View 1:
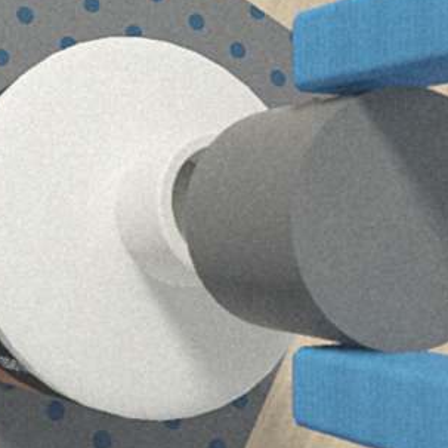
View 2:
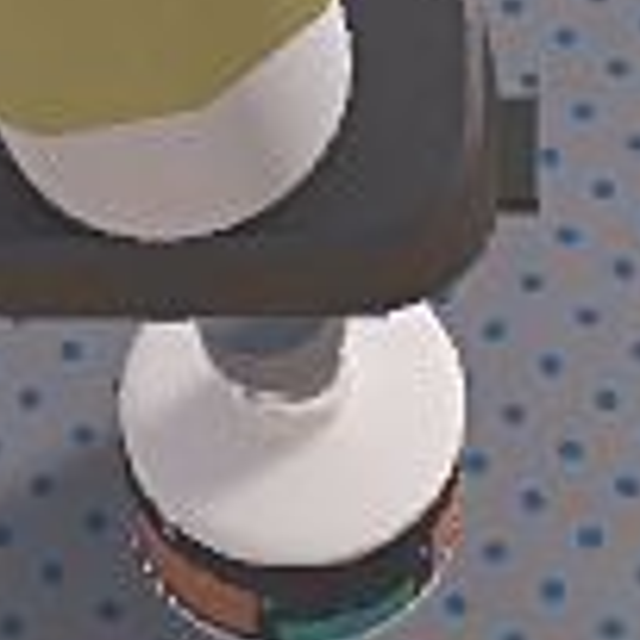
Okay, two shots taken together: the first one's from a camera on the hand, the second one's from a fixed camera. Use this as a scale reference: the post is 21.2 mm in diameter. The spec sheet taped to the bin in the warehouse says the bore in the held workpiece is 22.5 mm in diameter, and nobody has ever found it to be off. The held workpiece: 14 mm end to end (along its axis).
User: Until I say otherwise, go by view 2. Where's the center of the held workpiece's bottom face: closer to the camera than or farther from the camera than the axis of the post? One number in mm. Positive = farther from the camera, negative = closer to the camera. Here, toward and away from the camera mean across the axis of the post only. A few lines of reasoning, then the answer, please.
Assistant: View 2: leading end at [274, 323], post at [291, 359]
View 1: leading end at [279, 219], post at [229, 206]
Let g be the gap along the axis, d the offset away from view 2's camera, and s the offset to the right in view 2
s ≈ -2.8 mm
In view 2 it looks 6.2 mm out along the axis: 0.45 g + 0.9 d = 6.2
In view 1 it looks 4.6 mm out along the axis: 0.68 g - 0.73 d + 0.07 s = 4.6
Solving: g = 9.4 mm, d = 2.2 mm
=> +2.2
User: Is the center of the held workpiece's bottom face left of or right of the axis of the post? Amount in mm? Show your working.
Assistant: Leading end at [274, 323], post at [291, 359]
Gap along the axis ≈ 9.4 mm
Pushed straight on, it lands at [275, 348]
Its miss has a component of 15.9 px left
Scale that way ≈ 5.68 px/mm
Offset = 15.9 / 5.68 = 2.8 mm
=> 2.8 mm left
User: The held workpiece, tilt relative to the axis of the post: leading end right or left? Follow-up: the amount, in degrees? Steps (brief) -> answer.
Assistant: Leading end at [274, 323]
10 mm back along its center line: [266, 297]
If it were straight, that would be at [273, 297]
The difference has a component of 7.4 px left
At about 5.81 px/mm, that's 7.4 / 5.81 = 1.3 mm
Its back end leans asin(1.3 / 10) = 7° that way, so its leading end points right
=> 7° right
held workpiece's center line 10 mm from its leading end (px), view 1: [366, 219]
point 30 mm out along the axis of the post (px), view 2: [289, 280]
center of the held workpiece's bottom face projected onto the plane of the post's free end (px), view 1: [217, 228]
